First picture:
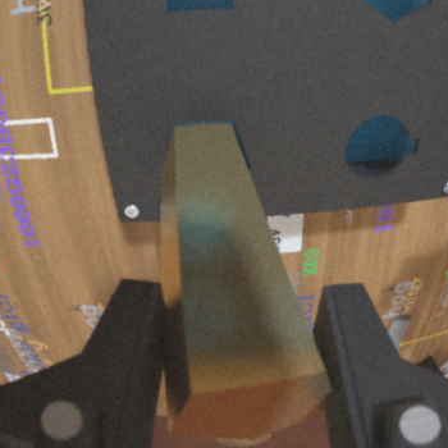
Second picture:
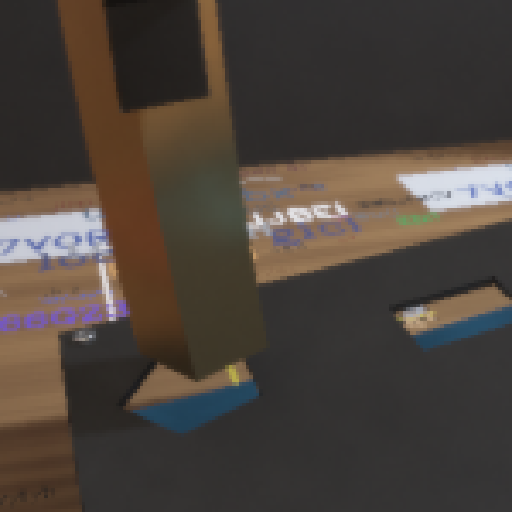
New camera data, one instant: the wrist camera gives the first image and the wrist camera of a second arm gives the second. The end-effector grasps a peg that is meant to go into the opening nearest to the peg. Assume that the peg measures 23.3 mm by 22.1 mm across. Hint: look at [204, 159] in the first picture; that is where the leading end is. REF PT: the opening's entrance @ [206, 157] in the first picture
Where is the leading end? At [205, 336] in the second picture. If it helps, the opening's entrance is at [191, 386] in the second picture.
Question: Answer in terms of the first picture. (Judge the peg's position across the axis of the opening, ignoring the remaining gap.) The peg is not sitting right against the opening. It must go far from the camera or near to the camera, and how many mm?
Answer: Far from the camera, by 4.5 mm.

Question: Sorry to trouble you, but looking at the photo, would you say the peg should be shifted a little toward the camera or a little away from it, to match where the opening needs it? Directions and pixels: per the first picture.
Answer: away

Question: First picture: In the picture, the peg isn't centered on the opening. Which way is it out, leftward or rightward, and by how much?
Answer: Leftward, 0.7 mm

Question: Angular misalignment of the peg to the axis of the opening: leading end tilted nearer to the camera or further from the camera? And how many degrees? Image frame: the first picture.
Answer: 0°

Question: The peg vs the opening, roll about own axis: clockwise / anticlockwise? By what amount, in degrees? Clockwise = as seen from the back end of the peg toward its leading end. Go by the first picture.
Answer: clockwise, 2°

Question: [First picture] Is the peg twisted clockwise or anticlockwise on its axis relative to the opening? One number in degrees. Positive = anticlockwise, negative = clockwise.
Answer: -2
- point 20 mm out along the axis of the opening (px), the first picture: [205, 195]
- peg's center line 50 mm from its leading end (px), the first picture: [233, 313]
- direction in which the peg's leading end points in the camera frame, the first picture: [-0.21, -0.43, 0.88]
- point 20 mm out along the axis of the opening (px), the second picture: [169, 292]
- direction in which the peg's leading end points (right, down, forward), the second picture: [0.04, 0.88, 0.48]
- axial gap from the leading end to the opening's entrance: 9.3 mm
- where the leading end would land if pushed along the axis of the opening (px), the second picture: [214, 379]
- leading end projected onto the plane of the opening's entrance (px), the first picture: [204, 143]
